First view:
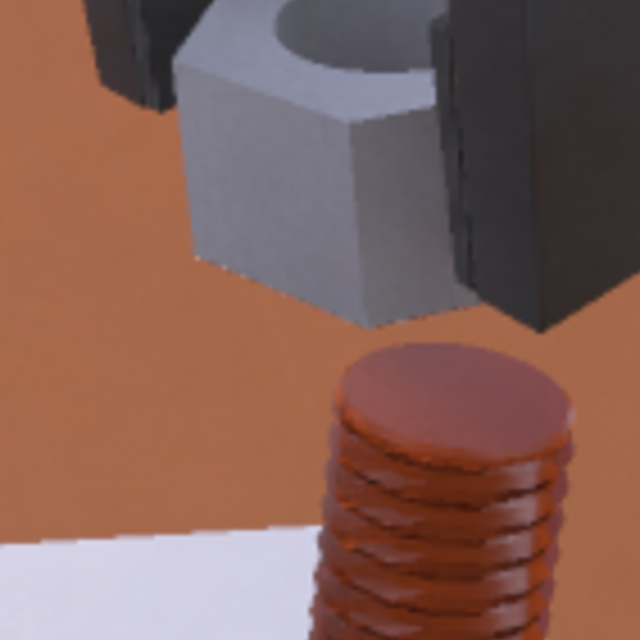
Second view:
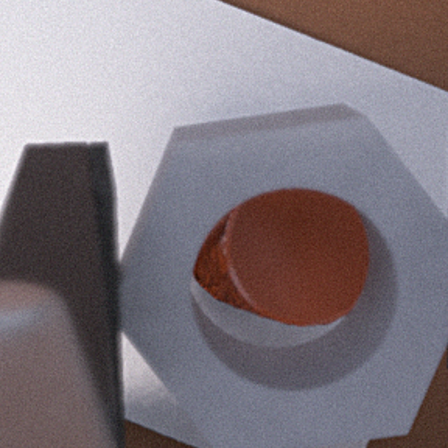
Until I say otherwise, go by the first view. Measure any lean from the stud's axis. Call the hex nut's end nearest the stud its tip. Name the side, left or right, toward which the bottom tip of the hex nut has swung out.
right
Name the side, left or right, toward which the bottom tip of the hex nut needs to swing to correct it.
left
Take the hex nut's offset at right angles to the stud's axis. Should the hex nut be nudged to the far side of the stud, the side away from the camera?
No
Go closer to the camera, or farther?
Closer.
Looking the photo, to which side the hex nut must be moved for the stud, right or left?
Right
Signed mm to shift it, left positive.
-3.7 mm
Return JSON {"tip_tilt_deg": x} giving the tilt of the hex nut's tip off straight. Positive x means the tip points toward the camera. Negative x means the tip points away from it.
{"tip_tilt_deg": -5}
